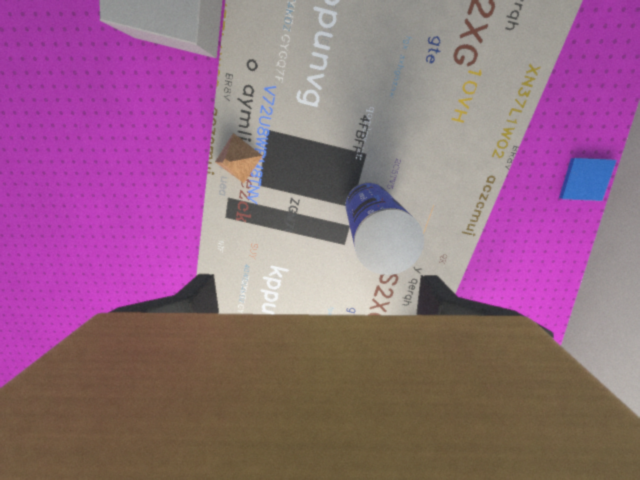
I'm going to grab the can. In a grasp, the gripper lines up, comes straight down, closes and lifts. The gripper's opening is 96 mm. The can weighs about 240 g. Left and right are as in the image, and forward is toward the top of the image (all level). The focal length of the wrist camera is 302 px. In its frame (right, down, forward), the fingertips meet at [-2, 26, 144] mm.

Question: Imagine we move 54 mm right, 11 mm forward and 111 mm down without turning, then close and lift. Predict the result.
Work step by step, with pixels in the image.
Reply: Open fingertips: [329, 214] and [448, 214]
Their height above the table: 114 mm
Way in: clear.
The fingers overlap it by 20 mm from their tips.
Width at the pads: 49 mm
Once gripped, the pads press on it about 20° from head-on.
Weight: about 240 g
Center of mass: [376, 220], 18 mm horizontally from the middle of where it's gripped
The pads can hold that.
Answer: It's held firmly, and lifts cleanly.

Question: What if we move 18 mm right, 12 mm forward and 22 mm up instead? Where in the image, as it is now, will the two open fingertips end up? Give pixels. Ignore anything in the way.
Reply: [238, 293] and [482, 295]

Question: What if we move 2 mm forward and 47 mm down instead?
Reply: [242, 253] and [396, 253]

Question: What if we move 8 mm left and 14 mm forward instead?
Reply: [197, 267] and [404, 268]

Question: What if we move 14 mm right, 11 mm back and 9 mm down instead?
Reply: [251, 303] and [437, 305]
